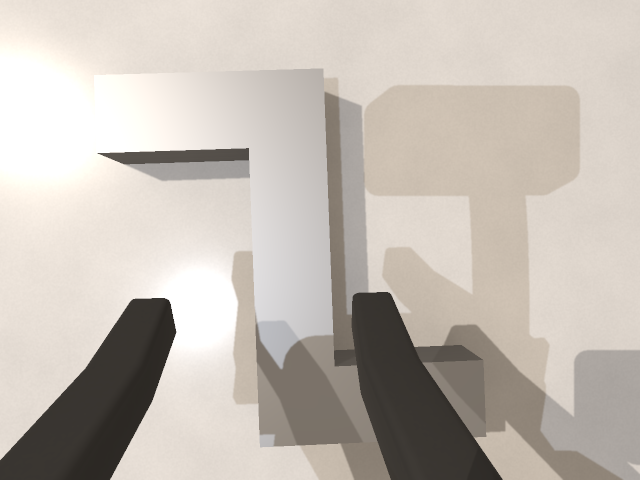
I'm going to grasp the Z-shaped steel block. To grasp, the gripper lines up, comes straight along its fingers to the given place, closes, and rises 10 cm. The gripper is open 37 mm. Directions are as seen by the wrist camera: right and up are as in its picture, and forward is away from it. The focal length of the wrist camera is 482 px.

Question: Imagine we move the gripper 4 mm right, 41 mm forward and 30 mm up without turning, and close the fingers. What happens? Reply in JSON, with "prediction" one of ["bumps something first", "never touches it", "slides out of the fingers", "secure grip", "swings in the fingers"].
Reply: {"prediction": "secure grip"}

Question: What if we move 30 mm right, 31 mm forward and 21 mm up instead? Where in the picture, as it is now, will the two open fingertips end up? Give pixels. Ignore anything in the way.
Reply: (318, 220) and (453, 217)

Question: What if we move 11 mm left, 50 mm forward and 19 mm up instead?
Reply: (187, 231) and (306, 229)

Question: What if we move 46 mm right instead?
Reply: (394, 317) and (570, 312)

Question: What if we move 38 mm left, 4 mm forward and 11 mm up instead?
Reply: (0, 262) and (173, 258)
